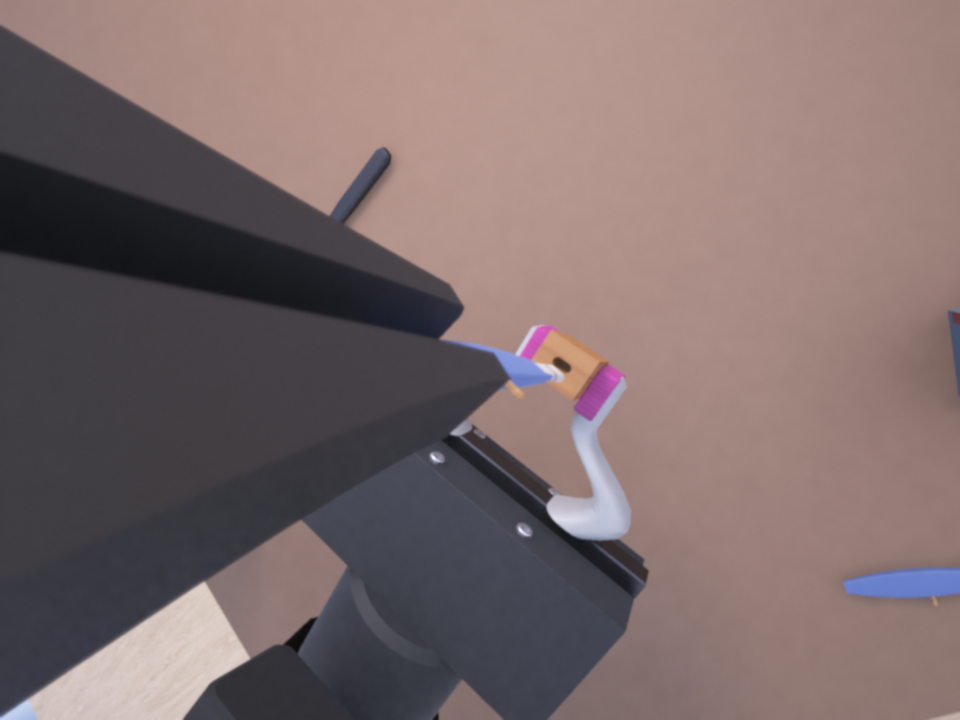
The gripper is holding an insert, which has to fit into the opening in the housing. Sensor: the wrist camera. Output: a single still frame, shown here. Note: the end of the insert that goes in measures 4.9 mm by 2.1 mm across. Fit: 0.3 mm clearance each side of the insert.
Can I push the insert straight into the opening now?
Not yet. Tilt the insert's rear end 17° to the right and 4° toward the bottom of the picture, pivoting on its tip. Move the insert 2.6 mm to the left and 1.9 mm toward the top of the picture. Then slide it straight in.
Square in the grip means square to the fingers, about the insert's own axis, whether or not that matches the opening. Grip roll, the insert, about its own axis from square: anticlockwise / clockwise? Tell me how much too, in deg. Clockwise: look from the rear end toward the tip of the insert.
anticlockwise, 17°
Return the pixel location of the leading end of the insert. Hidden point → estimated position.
(555, 373)
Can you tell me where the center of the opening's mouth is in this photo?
(561, 365)
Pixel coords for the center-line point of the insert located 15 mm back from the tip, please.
(519, 369)
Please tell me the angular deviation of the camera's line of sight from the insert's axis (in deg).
29°
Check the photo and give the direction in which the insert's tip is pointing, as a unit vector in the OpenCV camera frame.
[0.61, 0.07, 0.79]
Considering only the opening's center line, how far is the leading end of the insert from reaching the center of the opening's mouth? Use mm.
Hard to tell from nearly end-on: about 15 to 29 mm. A side view would help.
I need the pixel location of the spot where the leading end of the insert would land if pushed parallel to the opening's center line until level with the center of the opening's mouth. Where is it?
(571, 372)
